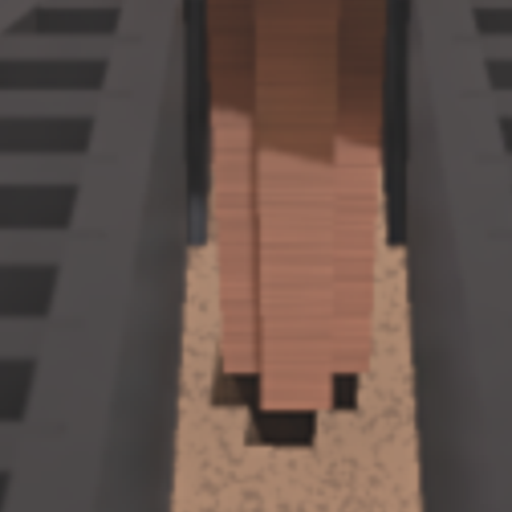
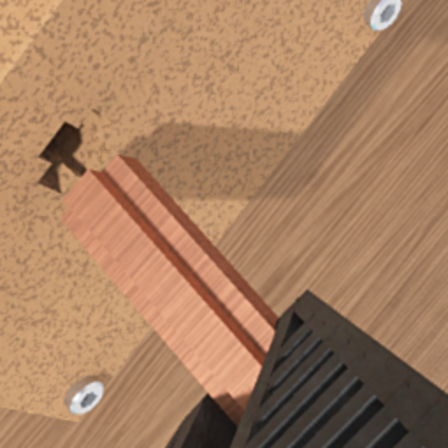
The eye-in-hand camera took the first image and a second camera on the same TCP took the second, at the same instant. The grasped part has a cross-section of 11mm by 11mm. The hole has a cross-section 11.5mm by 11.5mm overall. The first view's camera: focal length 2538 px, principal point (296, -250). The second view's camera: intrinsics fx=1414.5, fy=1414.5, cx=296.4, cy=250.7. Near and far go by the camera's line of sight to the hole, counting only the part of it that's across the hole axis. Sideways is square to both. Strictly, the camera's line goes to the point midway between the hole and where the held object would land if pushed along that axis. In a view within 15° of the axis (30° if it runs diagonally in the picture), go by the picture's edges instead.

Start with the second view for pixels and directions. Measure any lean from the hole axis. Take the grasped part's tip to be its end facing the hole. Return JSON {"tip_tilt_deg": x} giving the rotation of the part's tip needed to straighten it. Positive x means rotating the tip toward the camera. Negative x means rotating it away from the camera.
{"tip_tilt_deg": -9}
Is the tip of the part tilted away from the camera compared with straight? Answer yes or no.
no
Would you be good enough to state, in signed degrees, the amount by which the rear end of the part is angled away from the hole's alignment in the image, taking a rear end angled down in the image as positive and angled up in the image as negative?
+6°
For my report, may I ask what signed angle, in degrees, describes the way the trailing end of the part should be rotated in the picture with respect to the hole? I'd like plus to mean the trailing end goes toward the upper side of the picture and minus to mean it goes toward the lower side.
+6°
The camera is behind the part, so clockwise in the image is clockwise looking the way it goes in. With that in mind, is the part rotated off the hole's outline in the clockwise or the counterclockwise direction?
It's rotated off in the counterclockwise direction.
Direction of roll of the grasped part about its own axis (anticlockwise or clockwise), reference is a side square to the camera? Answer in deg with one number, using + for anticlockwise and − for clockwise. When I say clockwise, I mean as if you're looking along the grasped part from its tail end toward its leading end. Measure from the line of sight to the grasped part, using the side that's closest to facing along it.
+18
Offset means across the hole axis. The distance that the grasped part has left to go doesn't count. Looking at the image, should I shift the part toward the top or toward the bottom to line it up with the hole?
Shift it toward the top of the image.
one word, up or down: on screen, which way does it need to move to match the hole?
up
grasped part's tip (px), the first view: (296, 342)
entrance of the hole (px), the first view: (285, 374)
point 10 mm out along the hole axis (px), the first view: (266, 324)
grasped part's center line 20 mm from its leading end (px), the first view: (296, 198)
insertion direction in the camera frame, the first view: [0.14, 0.57, 0.81]
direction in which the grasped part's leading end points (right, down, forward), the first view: [0.00, 0.67, 0.74]
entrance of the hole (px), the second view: (77, 152)
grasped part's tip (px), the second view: (98, 188)
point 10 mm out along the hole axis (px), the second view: (127, 197)
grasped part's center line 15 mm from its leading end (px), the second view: (173, 274)
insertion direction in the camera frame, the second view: [-0.68, -0.58, 0.44]
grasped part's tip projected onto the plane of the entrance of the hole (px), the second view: (70, 163)
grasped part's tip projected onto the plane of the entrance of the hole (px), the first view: (306, 370)
